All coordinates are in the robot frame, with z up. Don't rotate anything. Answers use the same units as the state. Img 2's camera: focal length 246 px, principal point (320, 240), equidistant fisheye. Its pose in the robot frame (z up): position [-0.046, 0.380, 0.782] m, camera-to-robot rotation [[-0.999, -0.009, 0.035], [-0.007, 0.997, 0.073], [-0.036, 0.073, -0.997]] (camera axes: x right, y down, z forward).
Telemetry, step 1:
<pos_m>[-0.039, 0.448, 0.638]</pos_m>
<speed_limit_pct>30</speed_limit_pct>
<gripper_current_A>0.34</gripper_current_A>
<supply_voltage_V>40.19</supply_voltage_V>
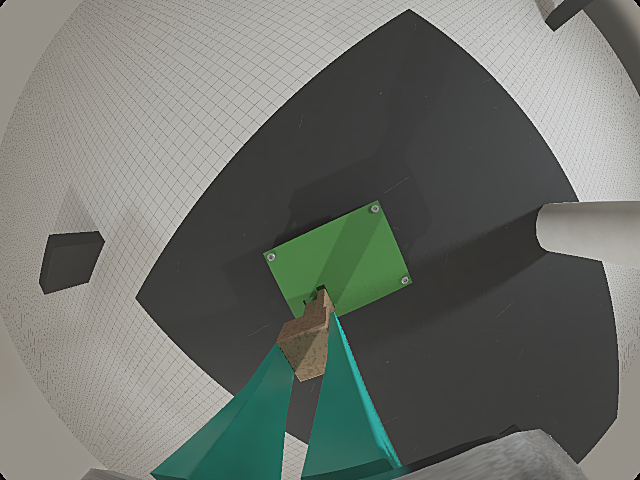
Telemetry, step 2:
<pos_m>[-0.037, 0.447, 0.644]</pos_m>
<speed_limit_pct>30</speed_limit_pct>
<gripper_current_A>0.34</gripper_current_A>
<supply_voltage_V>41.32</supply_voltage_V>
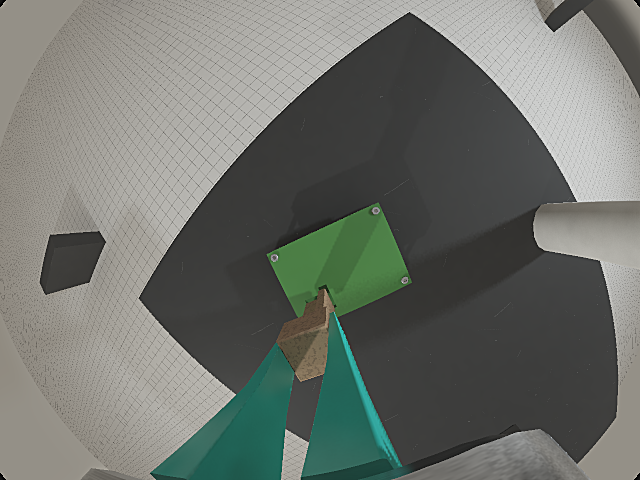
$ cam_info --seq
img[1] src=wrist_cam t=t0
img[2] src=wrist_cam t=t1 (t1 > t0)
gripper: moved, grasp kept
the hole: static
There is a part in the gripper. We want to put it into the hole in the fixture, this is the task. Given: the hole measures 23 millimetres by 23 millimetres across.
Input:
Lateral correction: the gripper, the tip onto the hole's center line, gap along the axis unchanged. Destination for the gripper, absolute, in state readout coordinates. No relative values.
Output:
[-0.037, 0.448, 0.644]
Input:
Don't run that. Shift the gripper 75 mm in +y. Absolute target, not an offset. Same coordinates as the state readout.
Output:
[-0.037, 0.522, 0.644]
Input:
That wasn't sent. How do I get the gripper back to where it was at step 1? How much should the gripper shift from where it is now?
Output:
[-0.002, 0.001, -0.006]
